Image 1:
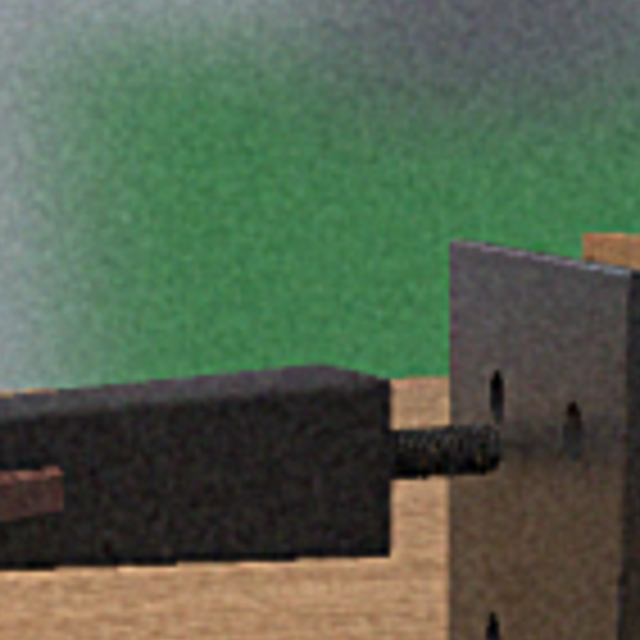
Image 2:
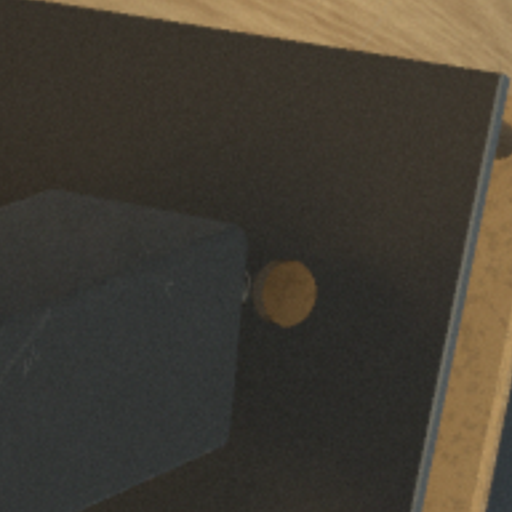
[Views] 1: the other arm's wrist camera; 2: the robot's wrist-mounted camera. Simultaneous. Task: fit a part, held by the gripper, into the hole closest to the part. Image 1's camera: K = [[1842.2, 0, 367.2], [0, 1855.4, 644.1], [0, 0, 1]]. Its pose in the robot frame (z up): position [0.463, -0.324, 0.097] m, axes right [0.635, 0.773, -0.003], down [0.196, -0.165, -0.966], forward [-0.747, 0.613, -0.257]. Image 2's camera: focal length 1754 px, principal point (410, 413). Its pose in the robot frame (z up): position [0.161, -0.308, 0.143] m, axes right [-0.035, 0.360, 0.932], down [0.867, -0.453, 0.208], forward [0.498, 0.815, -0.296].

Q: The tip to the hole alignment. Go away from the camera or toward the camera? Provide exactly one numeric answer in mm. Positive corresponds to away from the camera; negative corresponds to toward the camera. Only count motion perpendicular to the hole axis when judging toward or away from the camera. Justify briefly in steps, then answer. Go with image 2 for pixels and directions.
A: Image 2: tip at (223, 282), hole at (283, 292)
Image 1: tip at (490, 448), hole at (497, 397)
Let g be the gap along the axis, d the offset away from image 2's camera, and s the offset downward in image 2
s ≈ 0.1 mm
In image 2 it looks 7.6 mm out along the axis: 0.38 g + 0.93 d = 7.6
In image 1 it looks 1.2 mm out along the axis: 0.96 g + 0.03 d - 0.27 s = 1.2
Solving: g = 1.0 mm, d = 7.7 mm
Final answer: -7.7

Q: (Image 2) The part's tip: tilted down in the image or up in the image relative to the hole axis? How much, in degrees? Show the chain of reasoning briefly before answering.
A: Tip at (223, 282)
30 mm back along its center line: (105, 330)
If it were straight, that would be at (112, 261)
The difference has a component of 68.7 px down in the image
At about 9.18 px/mm, that's 68.7 / 9.18 = 7.5 mm
Its back end leans asin(7.5 / 30) = 14° that way, so its tip points up in the image
Final answer: Up, 14°

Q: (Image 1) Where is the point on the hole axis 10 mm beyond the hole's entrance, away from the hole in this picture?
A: (433, 399)

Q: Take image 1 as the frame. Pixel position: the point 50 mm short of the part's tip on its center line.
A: (185, 469)

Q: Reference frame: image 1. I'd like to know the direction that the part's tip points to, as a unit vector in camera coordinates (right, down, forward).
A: [0.90, -0.11, 0.43]

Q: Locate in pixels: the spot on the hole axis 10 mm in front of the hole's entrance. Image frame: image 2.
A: (252, 287)

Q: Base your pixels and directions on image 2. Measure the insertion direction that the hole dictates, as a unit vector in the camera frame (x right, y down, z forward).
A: [0.30, 0.00, 0.95]

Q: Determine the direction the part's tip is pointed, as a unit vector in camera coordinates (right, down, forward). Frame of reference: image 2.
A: [0.33, -0.24, 0.91]

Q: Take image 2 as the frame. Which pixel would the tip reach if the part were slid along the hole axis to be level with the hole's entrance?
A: (226, 282)

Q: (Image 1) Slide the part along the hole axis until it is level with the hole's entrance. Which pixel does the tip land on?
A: (496, 448)
